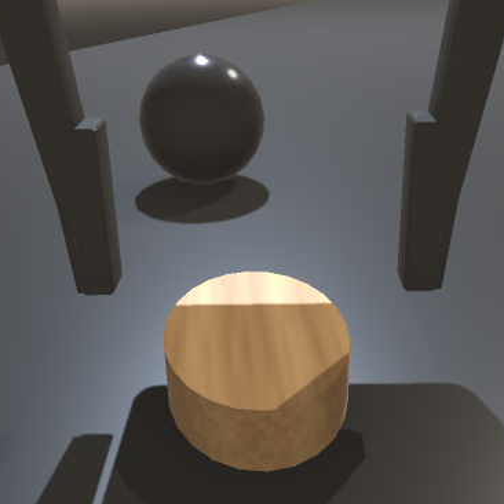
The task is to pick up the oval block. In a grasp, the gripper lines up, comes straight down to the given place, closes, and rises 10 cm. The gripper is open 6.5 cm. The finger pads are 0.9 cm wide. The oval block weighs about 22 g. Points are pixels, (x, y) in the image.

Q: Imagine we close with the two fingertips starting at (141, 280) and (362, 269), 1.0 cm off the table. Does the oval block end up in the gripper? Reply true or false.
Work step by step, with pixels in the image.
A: Way in: clear.
Between the pads: nothing. They close 0.5 cm to the side of it.
Answer: false
